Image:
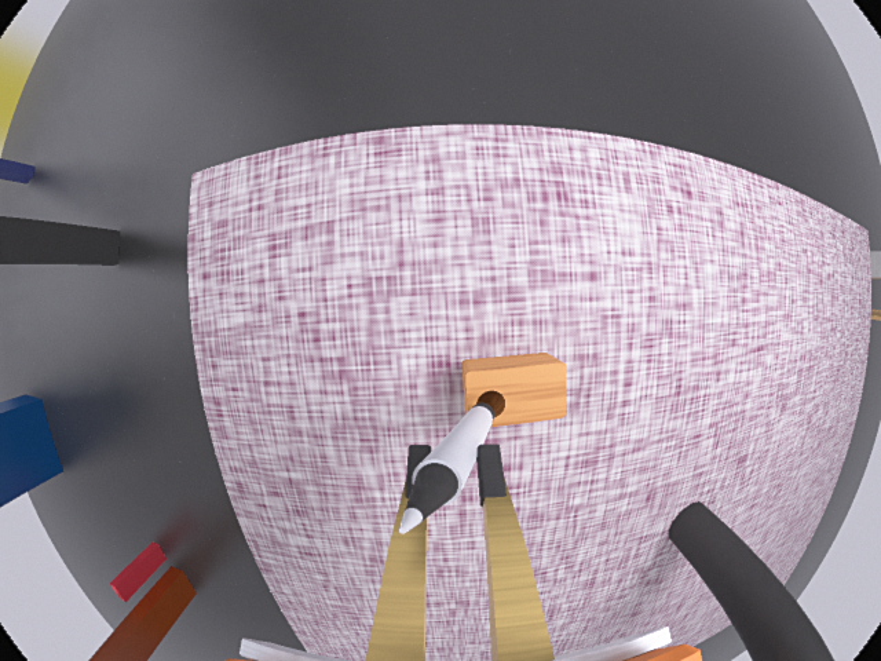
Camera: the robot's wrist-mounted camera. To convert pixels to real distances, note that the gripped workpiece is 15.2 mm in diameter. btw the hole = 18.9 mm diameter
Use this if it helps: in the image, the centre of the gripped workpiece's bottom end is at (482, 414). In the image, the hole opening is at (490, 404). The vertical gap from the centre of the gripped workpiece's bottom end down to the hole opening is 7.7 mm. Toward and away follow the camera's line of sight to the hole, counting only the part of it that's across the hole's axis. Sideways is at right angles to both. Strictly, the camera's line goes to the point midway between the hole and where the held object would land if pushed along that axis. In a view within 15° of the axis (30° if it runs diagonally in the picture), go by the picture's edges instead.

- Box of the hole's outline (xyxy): [476, 390, 505, 418]
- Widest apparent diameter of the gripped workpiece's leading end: 21 px
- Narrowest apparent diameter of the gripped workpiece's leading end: 21 px
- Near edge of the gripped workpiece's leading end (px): (478, 404)
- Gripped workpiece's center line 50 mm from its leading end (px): (469, 434)
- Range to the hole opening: 21.0 cm
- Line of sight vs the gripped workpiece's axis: 13 degrees
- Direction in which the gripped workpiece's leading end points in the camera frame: [0.24, 0.06, 0.97]
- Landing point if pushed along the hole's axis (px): (480, 410)
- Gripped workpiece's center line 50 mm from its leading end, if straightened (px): (494, 452)
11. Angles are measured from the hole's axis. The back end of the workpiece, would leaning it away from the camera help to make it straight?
Yes
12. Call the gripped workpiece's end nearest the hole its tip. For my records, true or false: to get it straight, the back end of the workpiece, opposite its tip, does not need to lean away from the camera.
False
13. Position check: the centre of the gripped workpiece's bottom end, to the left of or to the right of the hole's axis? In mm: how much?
Left, 7.4 mm
